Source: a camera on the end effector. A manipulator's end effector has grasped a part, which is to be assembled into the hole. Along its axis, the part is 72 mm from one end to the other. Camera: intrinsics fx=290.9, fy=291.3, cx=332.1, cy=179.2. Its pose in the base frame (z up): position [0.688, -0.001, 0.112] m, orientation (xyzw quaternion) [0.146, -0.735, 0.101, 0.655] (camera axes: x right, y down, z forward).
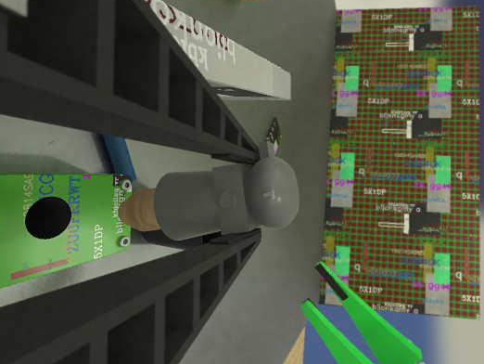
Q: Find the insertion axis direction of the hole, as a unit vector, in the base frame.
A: [0.00, 0.00, -1.00]

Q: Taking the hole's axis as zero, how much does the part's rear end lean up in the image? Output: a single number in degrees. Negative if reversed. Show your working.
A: Tip at (128, 212)
50 mm back along its center line: (241, 197)
If it were straight, that would be at (241, 219)
The difference has a component of 22.8 px up in the image
At about 2.5 px/mm, that's 22.8 / 2.5 = 9.1 mm
Its rear end leans asin(9.1 / 50) = 10° that way, so its tip points down in the image
So: 10

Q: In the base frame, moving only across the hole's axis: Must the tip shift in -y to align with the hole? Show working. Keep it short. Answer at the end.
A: Move down in the image ≈ 4.1 mm, along [-0.17, 0.98, 0.00]
Move away from the camera ≈ -5.0 mm, along [-0.98, -0.17, 0.00]
y: 4.1 × 0.98 + -5.0 × -0.17 = 4.9 mm
So: no

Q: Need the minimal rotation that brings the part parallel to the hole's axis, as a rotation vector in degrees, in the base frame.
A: [-10, -2, 0]

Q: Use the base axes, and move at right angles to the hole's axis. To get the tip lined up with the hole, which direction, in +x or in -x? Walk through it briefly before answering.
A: Move down in the image ≈ 4.1 mm, along [-0.17, 0.98, 0.00]
Move away from the camera ≈ -5.0 mm, along [-0.98, -0.17, 0.00]
x: 4.1 × -0.17 + -5.0 × -0.98 = 4.2 mm
So: +x

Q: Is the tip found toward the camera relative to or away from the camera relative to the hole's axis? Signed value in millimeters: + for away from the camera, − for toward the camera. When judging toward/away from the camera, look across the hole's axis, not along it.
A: 5.0

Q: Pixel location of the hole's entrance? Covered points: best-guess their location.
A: (49, 217)

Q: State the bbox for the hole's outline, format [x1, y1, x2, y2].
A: [25, 196, 71, 239]

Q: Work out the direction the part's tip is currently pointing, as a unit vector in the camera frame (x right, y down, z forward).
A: [-0.99, 0.14, 0.09]

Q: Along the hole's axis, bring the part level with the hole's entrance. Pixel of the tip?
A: (64, 208)
